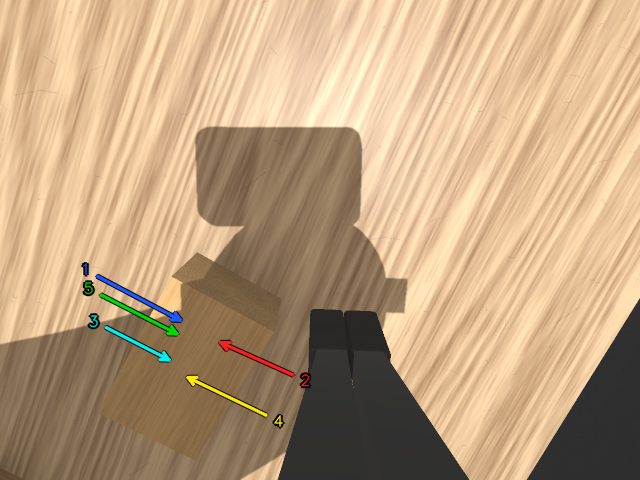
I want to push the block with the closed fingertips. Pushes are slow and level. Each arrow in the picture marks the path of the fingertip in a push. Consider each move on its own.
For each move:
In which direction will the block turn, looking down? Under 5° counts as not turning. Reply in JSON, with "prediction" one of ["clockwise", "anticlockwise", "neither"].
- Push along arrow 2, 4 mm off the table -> {"prediction": "neither"}
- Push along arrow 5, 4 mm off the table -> {"prediction": "anticlockwise"}
